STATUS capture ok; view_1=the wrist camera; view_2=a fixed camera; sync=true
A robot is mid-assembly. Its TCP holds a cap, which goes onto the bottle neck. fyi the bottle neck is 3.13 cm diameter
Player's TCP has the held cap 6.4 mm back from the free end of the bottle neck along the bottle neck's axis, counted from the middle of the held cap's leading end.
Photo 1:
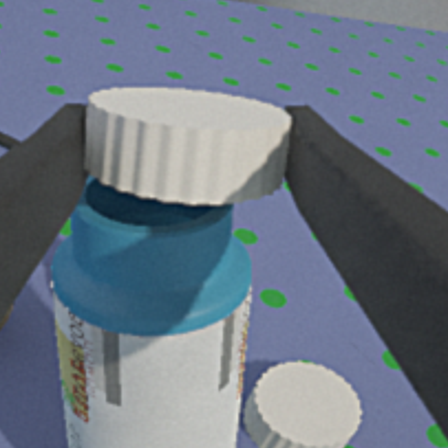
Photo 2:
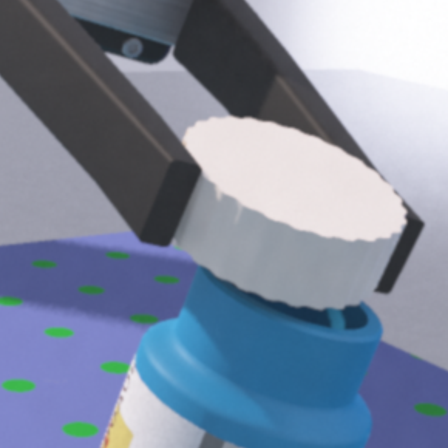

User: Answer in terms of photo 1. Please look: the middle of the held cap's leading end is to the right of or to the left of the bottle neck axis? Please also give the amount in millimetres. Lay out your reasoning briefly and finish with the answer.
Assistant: Leading end at (183,170), bottle neck at (151,192)
Gap along the axis ≈ 6.4 mm
Pushed straight on, it lands at (182,200)
Its miss has a component of 31.0 px to the right
Scale that way ≈ 5.33 px/mm
Offset = 31.0 / 5.33 = 5.8 mm
Final answer: Right, 5.8 mm

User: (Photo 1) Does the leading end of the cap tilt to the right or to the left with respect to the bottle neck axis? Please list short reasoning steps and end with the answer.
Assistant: Leading end at (183,170)
10 mm back along its center line: (189,118)
If it were straight, that would be at (184,120)
The difference has a component of 5.1 px to the right
At about 5.6 px/mm, that's 5.1 / 5.6 = 0.9 mm
Its tail end leans asin(0.9 / 10) = 5° that way, so its leading end points to the left
Final answer: Left

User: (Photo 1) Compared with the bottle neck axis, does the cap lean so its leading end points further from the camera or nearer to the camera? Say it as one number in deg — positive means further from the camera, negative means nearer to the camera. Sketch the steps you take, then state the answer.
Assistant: Leading end at (183,170)
10 mm back along its center line: (189,118)
If it were straight, that would be at (184,120)
The difference has a component of 3.4 px further from the camera
At about 2.04 px/mm, that's 3.4 / 2.04 = 1.7 mm
Its tail end leans asin(1.7 / 10) = 10° that way, so its leading end points nearer to the camera
Final answer: -10

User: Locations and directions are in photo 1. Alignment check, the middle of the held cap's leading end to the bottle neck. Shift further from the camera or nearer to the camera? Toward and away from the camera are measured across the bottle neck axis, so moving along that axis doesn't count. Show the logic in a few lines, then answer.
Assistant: Photo 1: leading end at (183,170), bottle neck at (151,192)
Photo 2: leading end at (269,240), bottle neck at (293,291)
Let g be the gap along the axis, d the offset away from photo 1's camera, and s the offset to the right in photo 1
s ≈ 5.8 mm
In photo 1 it looks 4.1 mm out along the axis: 0.88 g + 0.47 d - 0.01 s = 4.1
In photo 2 it looks 5.9 mm out along the axis: 0.96 g - 0.24 d - 0.17 s = 5.9
Solving: g = 6.4 mm, d = -3.1 mm
Final answer: Further

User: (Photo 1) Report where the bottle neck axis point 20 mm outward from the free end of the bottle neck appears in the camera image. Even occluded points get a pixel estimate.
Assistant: (152,95)

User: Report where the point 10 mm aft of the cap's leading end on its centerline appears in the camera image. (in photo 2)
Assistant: (291,187)

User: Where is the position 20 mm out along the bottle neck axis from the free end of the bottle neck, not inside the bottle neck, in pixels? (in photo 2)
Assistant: (339,177)

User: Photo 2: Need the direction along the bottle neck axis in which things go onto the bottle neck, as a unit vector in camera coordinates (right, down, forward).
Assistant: [-0.34, 0.90, 0.26]

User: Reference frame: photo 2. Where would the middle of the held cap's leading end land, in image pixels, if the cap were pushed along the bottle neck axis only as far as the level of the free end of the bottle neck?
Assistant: (254,276)
